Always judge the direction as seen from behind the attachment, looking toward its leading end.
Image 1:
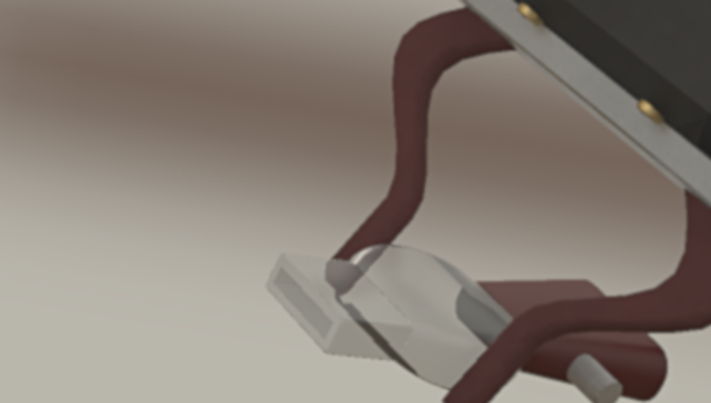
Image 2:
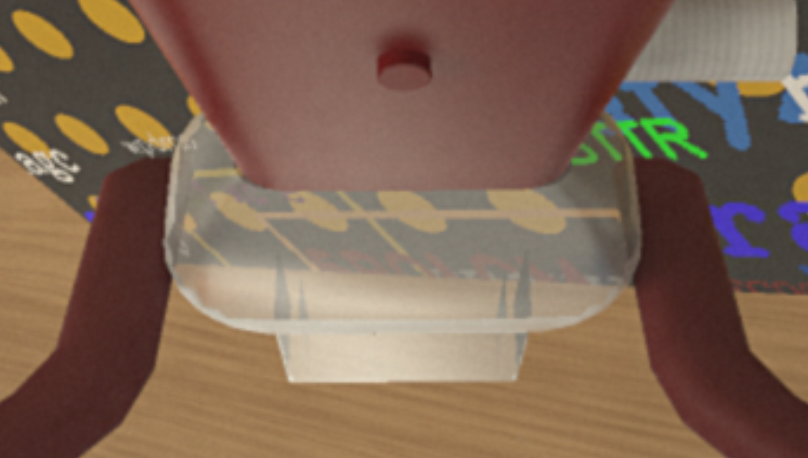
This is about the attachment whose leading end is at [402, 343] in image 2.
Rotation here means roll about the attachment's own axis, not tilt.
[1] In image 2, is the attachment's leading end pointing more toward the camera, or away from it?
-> away
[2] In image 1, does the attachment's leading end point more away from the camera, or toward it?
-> toward
